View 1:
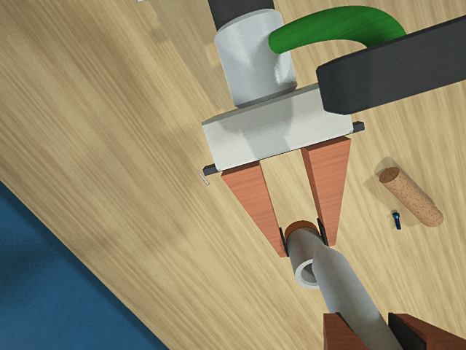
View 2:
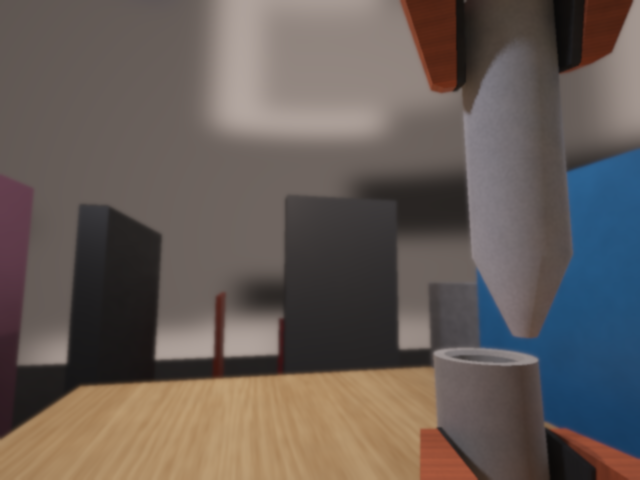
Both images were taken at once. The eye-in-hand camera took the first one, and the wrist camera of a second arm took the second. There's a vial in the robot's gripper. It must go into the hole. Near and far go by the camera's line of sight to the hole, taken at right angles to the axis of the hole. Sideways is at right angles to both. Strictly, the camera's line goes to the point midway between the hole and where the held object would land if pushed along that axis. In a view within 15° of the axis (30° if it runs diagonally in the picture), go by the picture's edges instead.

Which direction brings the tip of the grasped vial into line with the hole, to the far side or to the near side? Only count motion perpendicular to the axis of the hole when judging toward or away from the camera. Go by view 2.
far side

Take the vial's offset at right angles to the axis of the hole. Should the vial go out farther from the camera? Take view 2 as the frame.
Yes

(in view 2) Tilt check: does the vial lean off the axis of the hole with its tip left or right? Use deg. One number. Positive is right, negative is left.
-1

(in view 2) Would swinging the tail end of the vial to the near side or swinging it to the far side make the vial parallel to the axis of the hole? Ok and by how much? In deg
far side, 5°

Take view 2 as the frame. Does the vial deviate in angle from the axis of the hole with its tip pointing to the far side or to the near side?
far side

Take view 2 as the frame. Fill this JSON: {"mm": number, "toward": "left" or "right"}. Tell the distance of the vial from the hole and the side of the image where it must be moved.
{"mm": 11, "toward": "left"}

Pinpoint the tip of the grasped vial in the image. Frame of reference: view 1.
(319, 246)

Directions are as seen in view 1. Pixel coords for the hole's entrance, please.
(315, 274)

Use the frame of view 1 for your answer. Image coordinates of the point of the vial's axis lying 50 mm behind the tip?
(352, 310)

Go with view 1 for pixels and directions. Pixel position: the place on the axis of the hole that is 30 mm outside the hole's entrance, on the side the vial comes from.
(328, 310)

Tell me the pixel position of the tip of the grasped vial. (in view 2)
(524, 335)

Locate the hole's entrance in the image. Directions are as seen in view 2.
(482, 355)

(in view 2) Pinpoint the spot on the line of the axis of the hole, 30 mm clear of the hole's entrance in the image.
(476, 264)

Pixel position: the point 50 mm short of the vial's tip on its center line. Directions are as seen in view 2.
(510, 124)

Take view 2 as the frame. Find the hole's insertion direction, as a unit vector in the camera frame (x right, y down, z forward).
[0.01, 0.99, -0.15]

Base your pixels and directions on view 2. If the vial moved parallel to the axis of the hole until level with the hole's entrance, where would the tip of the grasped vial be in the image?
(529, 383)

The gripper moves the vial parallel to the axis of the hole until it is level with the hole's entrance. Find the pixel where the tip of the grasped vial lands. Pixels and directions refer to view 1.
(315, 235)
